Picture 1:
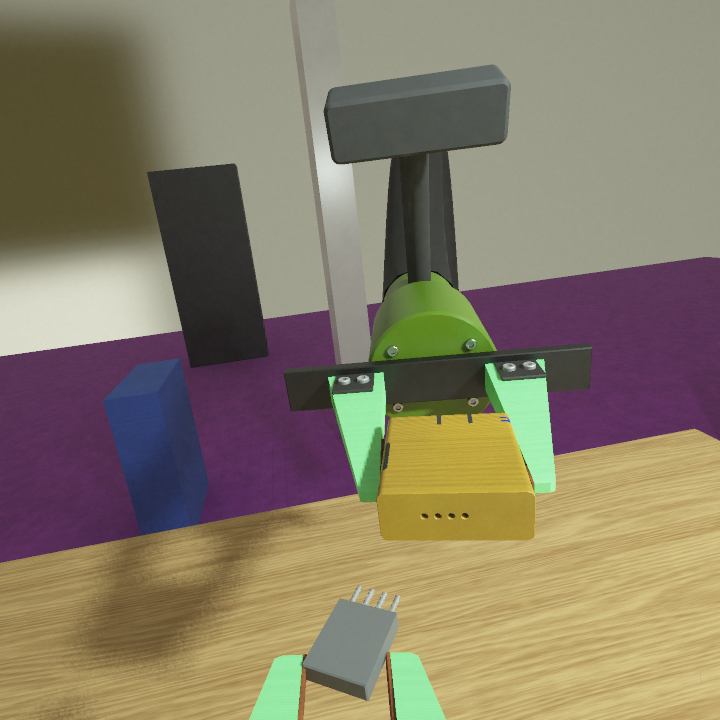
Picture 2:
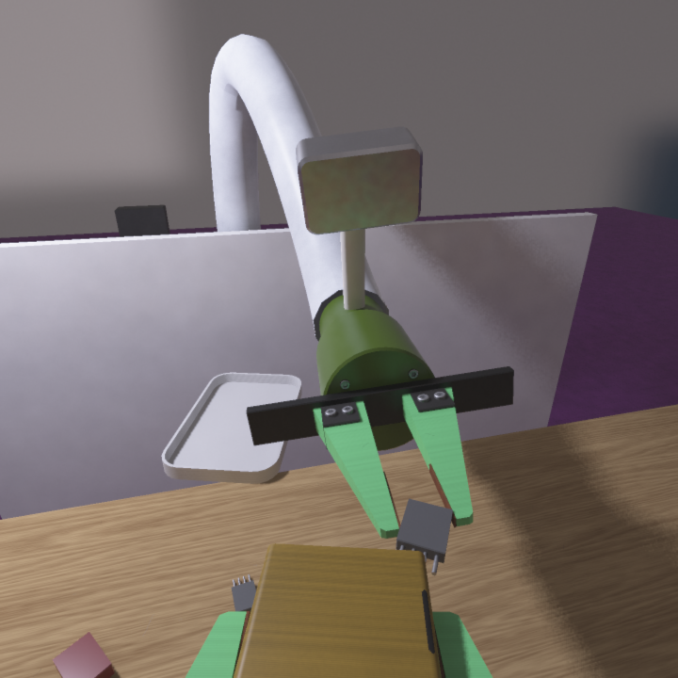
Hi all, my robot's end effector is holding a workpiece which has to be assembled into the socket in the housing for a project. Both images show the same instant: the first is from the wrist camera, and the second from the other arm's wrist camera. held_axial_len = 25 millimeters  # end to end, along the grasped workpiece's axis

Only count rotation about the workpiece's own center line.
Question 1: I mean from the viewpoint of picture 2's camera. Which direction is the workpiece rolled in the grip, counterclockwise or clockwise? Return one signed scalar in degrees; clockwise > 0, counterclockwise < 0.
8

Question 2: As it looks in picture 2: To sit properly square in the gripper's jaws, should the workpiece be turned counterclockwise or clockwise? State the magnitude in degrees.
Counterclockwise, 8°

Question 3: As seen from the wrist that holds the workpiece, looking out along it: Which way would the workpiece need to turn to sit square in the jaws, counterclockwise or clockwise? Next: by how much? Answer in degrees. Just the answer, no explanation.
Clockwise, 8°

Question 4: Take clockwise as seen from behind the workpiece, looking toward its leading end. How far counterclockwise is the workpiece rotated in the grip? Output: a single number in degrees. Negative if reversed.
8

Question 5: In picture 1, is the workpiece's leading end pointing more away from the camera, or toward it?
Away
